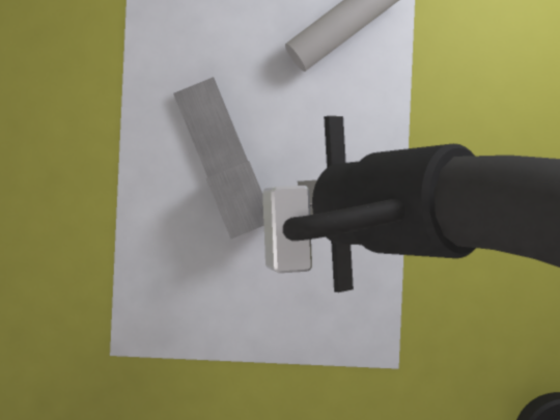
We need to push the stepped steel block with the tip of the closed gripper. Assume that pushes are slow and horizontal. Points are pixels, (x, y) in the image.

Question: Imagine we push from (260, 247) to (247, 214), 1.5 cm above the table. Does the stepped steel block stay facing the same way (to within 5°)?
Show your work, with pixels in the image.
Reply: In the image, it goes mostly up.
The center of mass is at (233, 182).
The push's line passes through the center of mass.
Pushing up, through the center of mass, slides it with almost no turn.
Answer: Yes.
